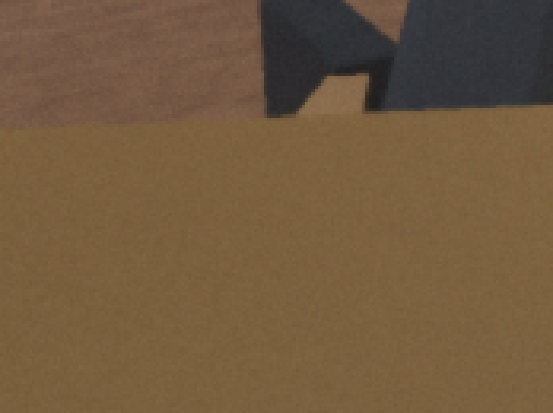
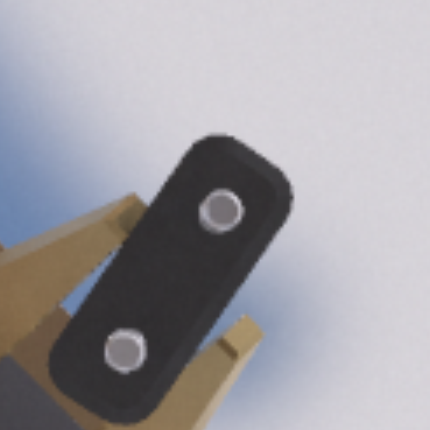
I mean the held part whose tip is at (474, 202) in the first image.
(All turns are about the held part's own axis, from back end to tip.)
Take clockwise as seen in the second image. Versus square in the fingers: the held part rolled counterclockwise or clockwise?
counterclockwise
